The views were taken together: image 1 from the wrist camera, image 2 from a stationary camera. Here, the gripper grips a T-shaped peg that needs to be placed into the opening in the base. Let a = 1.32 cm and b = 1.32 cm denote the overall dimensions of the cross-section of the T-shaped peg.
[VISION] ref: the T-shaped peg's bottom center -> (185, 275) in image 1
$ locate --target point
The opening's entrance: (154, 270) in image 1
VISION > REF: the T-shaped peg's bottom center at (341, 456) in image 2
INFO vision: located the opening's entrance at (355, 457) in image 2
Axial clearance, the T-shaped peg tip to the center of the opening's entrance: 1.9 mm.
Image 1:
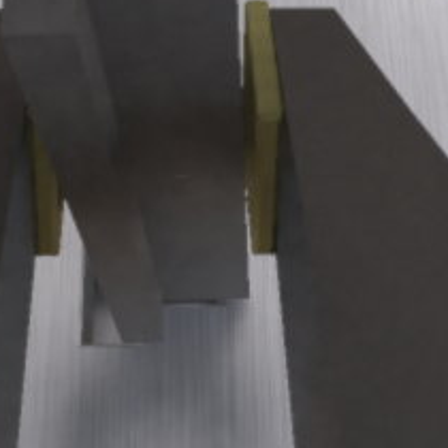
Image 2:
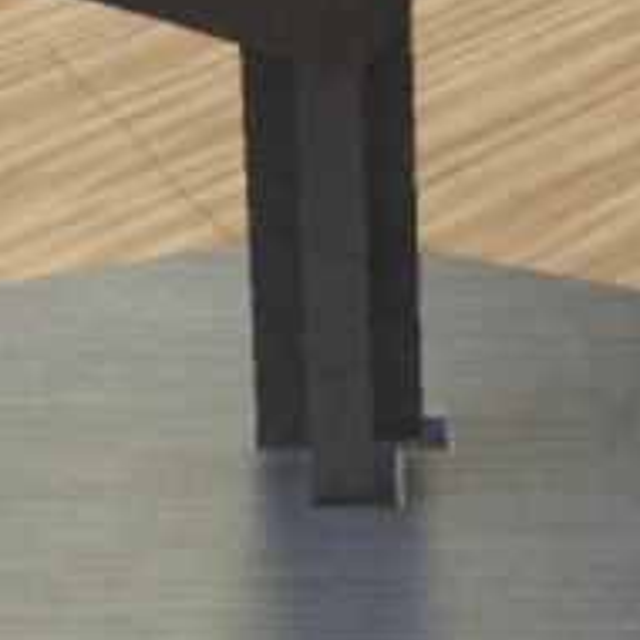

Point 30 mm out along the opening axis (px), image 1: (153, 164)
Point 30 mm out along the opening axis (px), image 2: (359, 114)
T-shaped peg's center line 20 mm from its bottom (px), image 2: (332, 221)
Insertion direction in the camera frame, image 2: [-0.04, 0.90, 0.44]
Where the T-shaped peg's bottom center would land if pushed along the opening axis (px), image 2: (340, 477)
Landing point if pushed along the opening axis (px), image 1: (185, 281)
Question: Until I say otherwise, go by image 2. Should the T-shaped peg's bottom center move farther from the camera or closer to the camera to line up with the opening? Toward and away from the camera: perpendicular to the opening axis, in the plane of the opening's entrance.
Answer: Farther
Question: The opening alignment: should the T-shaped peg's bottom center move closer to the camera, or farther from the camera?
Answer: Farther
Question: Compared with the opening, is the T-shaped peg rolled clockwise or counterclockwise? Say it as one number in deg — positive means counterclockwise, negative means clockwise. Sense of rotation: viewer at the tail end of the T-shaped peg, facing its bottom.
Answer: +0.5
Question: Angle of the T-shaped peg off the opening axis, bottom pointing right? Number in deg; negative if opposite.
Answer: +2.4
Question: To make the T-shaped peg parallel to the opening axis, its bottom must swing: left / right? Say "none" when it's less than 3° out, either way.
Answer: none
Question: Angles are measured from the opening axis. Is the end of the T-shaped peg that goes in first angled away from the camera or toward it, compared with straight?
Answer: toward
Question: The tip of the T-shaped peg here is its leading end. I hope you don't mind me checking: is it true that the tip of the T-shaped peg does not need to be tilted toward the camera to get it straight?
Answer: Yes
